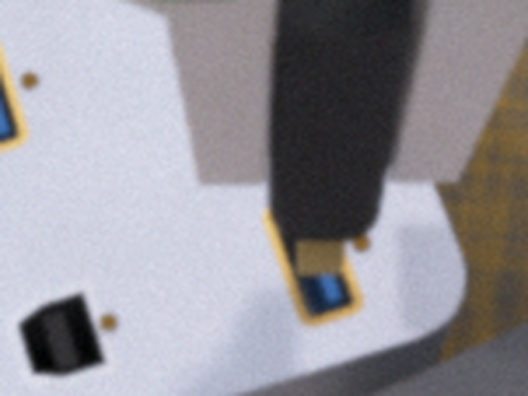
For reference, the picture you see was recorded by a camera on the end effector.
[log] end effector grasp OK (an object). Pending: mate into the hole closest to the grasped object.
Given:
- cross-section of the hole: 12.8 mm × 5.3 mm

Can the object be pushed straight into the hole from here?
No. Twist the object 18° anticlockwise, as seen from its tail end. Then slide it straight in.
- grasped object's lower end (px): [318, 219]
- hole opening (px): [312, 259]
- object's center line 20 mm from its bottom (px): [326, 130]
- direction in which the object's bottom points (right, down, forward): [0.10, 0.31, 0.95]
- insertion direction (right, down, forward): [0.09, 0.31, 0.95]
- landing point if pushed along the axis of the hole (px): [313, 261]
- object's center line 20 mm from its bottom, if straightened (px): [329, 130]
